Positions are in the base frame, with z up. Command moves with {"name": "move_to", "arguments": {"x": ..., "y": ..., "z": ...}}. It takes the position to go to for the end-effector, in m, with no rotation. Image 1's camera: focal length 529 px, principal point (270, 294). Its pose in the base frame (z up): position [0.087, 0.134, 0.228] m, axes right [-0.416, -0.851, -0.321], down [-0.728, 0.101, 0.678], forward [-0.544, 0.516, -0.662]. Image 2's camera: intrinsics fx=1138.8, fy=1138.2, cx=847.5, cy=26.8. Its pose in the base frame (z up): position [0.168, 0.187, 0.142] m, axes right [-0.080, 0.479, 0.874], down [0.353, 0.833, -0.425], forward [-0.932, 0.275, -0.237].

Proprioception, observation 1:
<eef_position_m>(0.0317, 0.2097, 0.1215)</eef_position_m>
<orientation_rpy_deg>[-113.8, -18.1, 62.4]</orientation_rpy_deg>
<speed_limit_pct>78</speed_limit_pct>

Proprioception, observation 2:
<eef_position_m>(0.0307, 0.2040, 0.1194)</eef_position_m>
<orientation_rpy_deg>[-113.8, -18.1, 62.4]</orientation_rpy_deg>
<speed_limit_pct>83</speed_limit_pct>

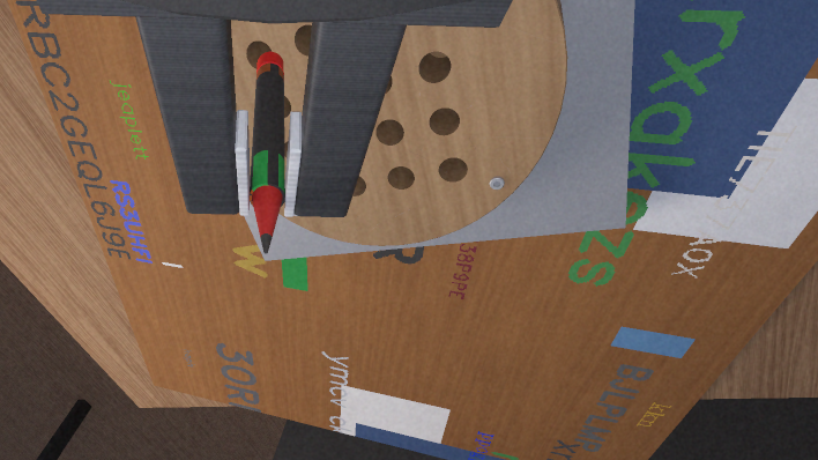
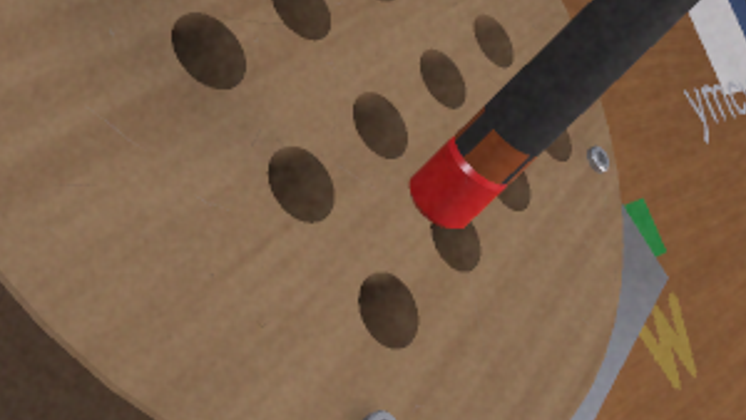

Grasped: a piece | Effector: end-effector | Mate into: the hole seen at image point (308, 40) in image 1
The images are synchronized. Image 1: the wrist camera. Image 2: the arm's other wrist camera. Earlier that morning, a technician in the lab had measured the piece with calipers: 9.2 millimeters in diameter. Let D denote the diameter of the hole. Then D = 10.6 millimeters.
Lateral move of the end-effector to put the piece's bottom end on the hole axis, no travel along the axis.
{"name": "move_to", "arguments": {"x": 0.0299, "y": 0.1939, "z": 0.1194}}
